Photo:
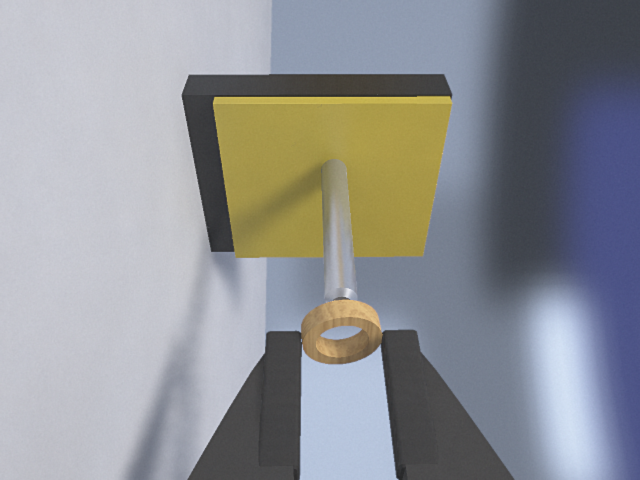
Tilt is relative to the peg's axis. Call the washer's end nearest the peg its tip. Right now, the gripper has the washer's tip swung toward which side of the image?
Left
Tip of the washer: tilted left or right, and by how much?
Left by 5°
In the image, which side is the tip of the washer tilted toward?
Left
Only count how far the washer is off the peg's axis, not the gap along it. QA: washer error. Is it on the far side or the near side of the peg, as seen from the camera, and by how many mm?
Near side, 0.9 mm
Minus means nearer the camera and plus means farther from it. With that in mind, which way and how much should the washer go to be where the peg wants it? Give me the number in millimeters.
+0.9 mm
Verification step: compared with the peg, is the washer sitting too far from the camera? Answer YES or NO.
NO
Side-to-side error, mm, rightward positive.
-0.7 mm
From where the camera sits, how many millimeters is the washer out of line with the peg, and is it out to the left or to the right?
0.7 mm, to the left
